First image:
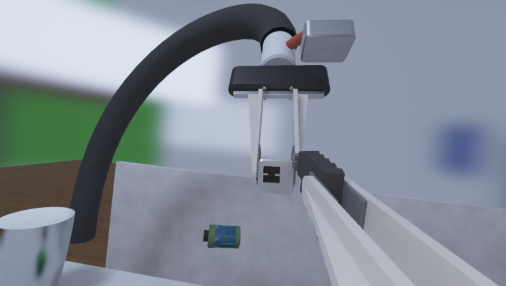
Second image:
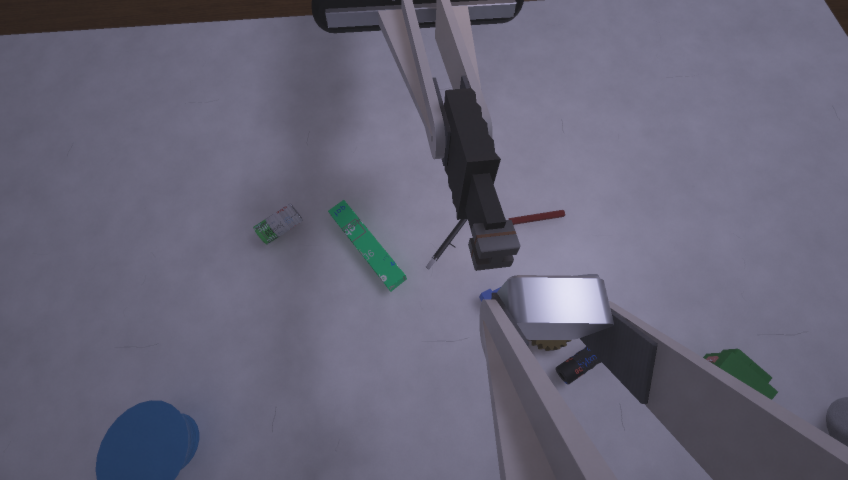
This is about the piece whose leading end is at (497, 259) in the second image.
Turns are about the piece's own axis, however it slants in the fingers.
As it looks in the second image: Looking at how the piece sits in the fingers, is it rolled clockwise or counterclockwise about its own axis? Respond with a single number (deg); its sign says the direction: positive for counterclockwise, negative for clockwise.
0

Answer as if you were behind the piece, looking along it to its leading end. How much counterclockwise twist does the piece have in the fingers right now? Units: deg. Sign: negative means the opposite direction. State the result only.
0
